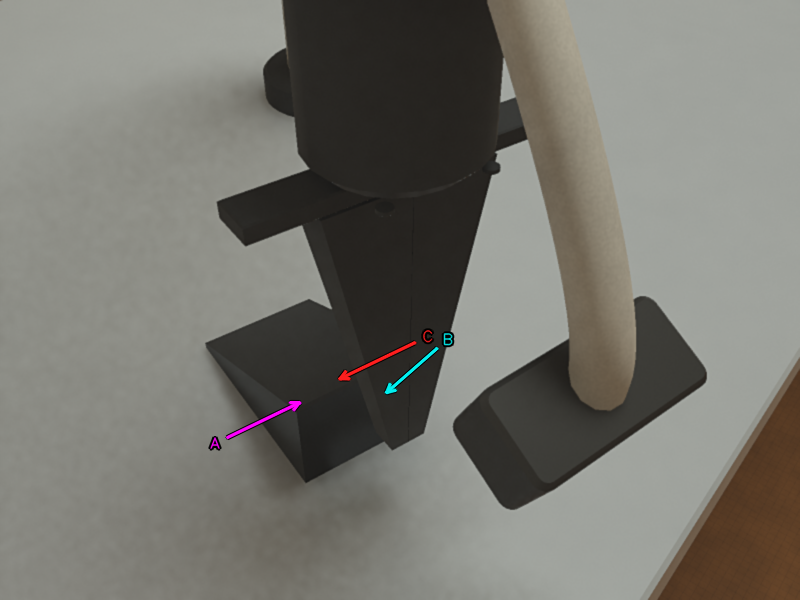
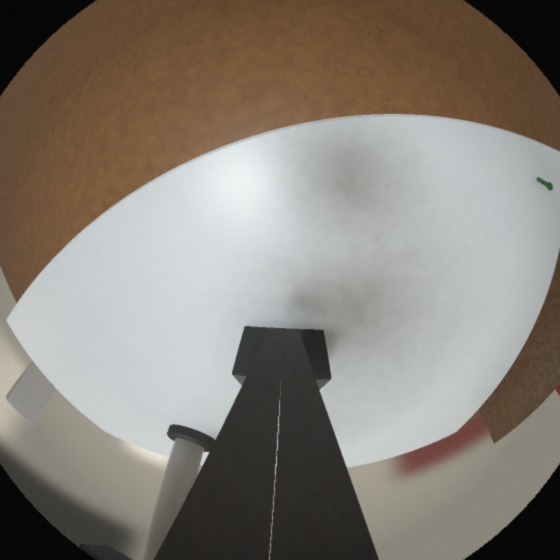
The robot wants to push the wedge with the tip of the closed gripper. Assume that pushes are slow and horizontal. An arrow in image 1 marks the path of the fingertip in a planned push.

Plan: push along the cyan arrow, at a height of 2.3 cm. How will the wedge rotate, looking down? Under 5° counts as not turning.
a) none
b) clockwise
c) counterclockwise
b

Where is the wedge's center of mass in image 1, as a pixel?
[321, 379]
